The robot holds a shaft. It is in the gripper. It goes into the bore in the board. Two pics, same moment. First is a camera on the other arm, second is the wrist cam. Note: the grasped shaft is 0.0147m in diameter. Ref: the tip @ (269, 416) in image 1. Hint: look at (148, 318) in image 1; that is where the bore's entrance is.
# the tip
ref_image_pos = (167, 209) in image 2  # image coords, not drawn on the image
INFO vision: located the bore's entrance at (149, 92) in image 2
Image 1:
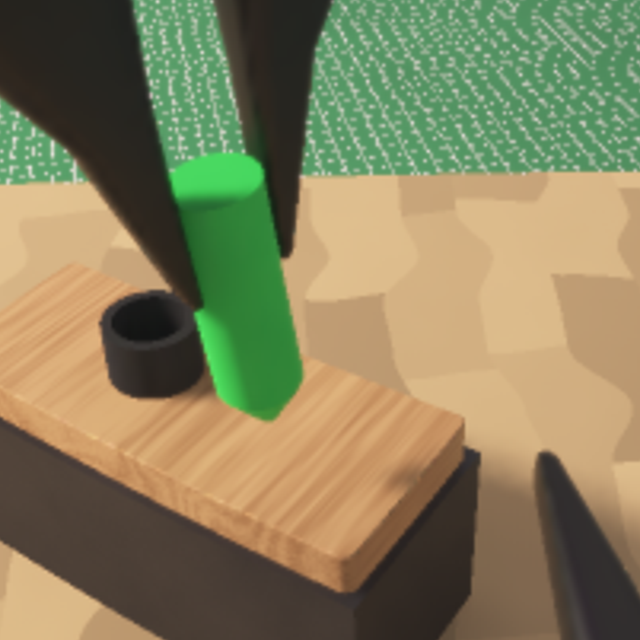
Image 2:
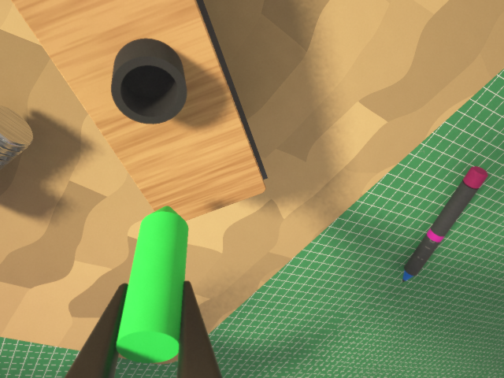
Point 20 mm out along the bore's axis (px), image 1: (136, 231)
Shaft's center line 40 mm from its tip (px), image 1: (222, 225)
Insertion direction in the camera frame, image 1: [-0.01, 0.85, 0.52]
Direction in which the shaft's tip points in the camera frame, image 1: [0.09, 0.80, 0.59]
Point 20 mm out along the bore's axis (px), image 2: (150, 132)
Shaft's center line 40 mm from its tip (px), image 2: (152, 318)
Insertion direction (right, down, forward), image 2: [-0.20, -0.64, 0.74]
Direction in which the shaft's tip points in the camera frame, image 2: [-0.07, -0.65, 0.76]
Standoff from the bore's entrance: 2.5 mm
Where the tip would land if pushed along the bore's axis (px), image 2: (166, 204)
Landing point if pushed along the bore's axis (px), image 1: (270, 426)
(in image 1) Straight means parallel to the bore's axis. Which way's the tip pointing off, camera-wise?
Away from the camera.
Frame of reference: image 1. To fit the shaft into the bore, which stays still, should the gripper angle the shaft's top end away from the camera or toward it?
Angle the top end 4 degrees away from the camera.
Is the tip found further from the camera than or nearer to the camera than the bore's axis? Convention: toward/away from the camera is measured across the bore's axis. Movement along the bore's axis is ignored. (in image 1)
Nearer
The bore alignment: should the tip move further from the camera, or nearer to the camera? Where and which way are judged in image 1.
Further
